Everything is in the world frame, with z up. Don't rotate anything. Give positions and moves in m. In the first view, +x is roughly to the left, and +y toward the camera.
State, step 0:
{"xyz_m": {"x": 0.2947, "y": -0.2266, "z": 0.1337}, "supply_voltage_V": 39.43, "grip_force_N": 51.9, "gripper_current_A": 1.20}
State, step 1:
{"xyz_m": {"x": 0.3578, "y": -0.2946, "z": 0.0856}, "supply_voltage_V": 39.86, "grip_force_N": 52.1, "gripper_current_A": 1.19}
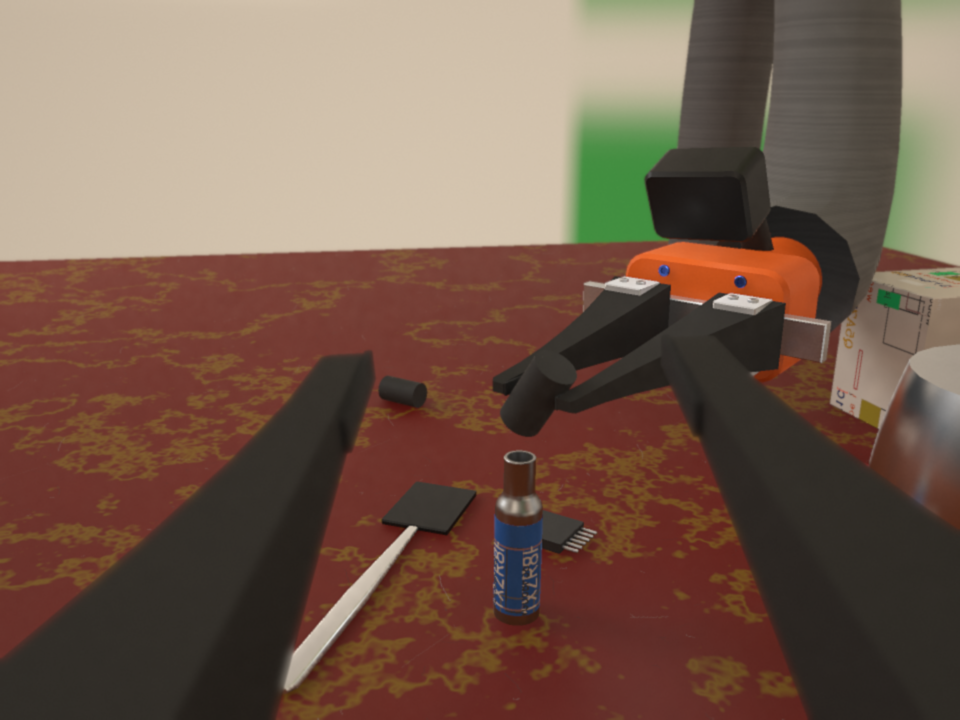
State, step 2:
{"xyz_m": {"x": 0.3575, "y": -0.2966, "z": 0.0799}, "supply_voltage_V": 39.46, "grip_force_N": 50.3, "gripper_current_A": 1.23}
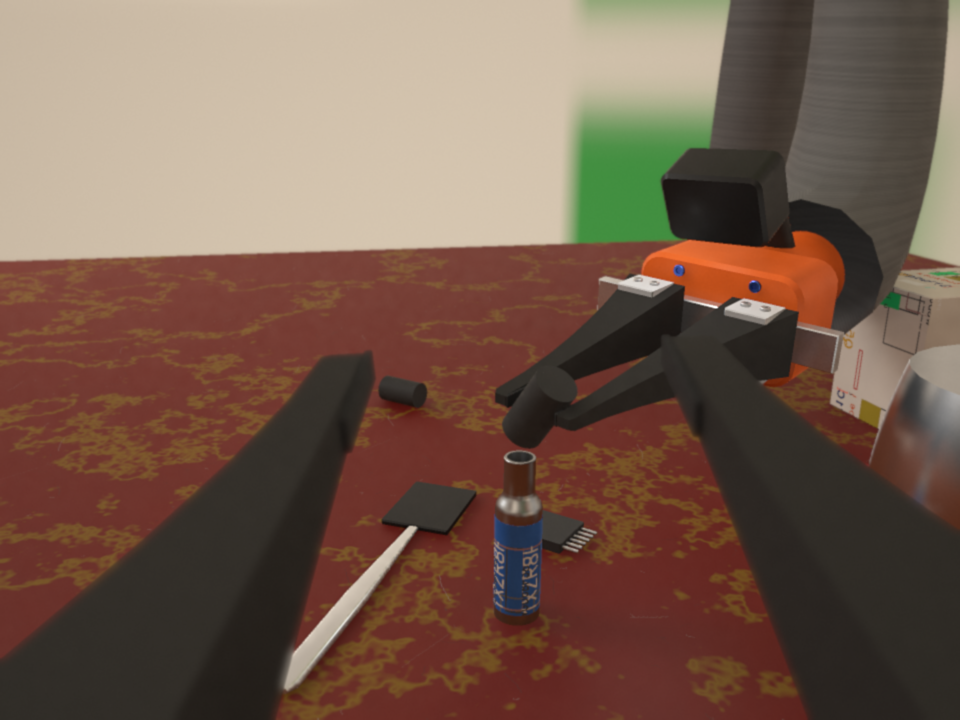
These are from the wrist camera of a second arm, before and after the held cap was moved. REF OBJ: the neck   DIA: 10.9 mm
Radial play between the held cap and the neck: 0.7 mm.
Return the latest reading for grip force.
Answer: 50.3 N

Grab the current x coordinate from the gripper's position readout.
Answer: 0.3575 m

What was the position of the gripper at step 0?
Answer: {"x": 0.2947, "y": -0.2266, "z": 0.1337}

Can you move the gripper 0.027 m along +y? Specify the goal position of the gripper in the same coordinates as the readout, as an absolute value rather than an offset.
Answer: {"x": 0.3575, "y": -0.2696, "z": 0.0799}
